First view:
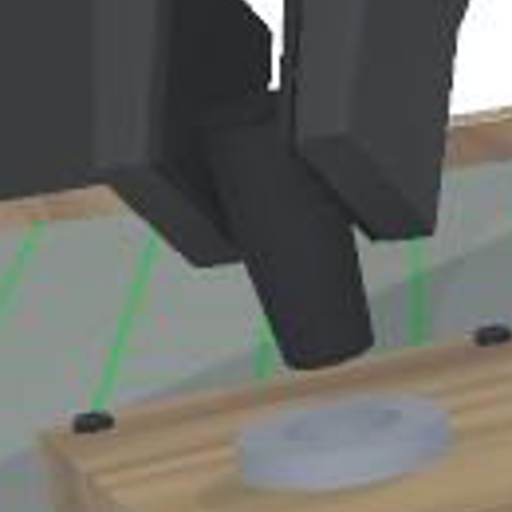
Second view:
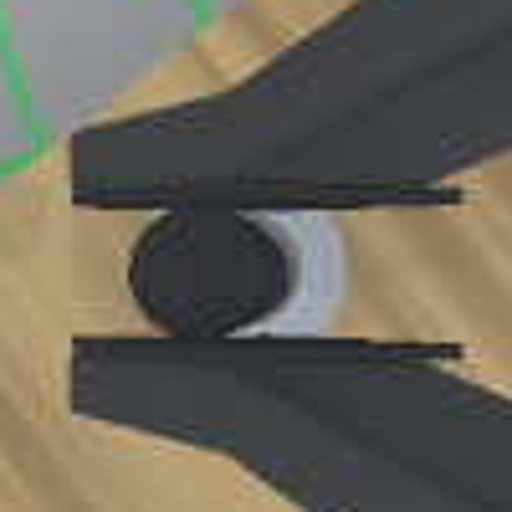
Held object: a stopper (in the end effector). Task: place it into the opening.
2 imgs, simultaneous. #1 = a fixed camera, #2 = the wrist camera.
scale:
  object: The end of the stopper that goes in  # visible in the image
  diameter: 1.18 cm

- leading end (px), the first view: (329,350)
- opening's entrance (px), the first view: (340,424)
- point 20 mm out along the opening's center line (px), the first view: (309,234)
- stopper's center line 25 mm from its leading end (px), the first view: (261,121)
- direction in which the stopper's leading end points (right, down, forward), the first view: [0.21, 0.87, 0.44]
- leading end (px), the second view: (243,273)
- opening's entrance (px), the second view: (240,268)
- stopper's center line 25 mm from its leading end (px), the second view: (198,272)
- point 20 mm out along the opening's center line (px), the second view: (238,281)
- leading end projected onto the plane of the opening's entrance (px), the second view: (244,268)
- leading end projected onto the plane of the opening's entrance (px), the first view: (341,423)
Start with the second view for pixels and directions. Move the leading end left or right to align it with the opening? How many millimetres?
left, 0.4 mm
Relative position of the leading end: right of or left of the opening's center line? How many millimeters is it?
right, 0.4 mm
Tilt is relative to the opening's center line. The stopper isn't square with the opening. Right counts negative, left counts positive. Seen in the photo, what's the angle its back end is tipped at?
9°
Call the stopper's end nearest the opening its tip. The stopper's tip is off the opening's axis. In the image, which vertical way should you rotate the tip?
Up
